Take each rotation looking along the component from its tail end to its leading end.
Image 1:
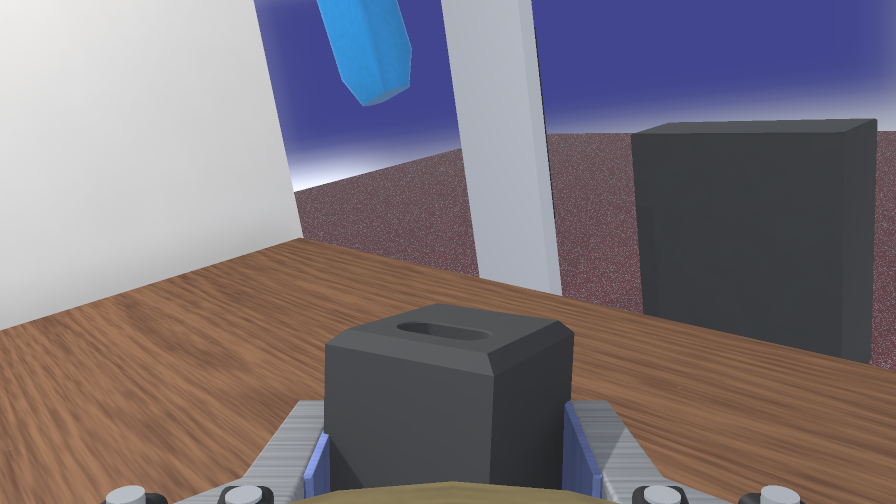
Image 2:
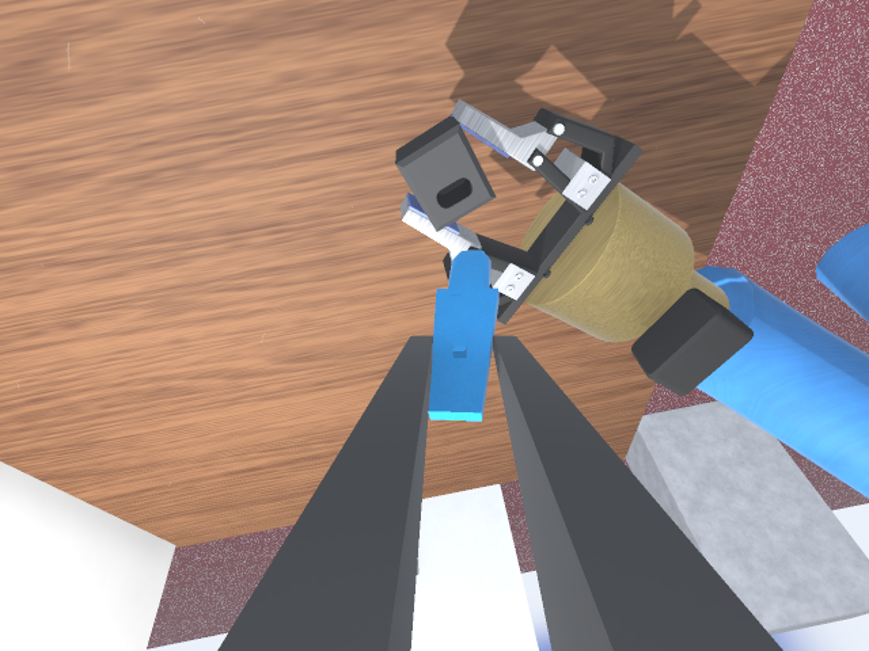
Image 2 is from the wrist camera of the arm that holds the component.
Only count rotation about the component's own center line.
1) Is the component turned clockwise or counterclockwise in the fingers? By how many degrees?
counterclockwise, 6°
